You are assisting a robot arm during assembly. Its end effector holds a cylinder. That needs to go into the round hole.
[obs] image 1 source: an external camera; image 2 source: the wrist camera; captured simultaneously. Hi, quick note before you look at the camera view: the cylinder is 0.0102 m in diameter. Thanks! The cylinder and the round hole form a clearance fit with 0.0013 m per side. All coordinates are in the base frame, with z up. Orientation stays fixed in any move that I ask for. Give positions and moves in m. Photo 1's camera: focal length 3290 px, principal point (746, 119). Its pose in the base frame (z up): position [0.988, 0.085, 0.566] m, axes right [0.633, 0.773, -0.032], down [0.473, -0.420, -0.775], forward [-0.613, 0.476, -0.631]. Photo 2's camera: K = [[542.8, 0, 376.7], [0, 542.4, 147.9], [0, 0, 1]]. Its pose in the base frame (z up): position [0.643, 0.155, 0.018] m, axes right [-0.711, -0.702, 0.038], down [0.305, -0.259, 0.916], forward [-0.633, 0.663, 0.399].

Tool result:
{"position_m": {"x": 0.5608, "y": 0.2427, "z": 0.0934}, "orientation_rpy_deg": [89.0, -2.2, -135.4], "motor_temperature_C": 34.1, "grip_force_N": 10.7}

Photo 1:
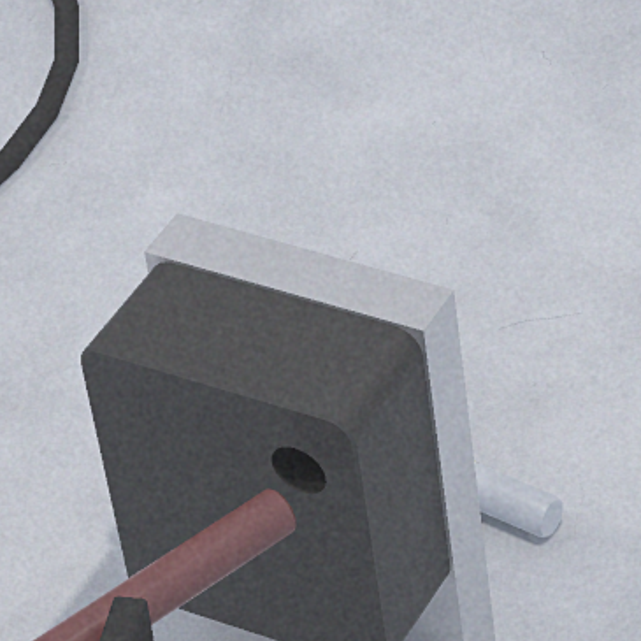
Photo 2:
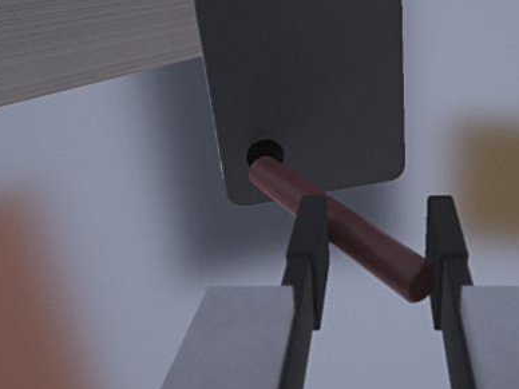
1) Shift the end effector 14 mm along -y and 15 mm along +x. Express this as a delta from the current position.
{"x": 0.0150, "y": -0.0140, "z": 0.0000}

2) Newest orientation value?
[89.0, -2.2, -135.4]

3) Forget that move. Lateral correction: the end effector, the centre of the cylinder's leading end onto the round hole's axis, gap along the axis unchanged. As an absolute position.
{"x": 0.5588, "y": 0.2417, "z": 0.0934}
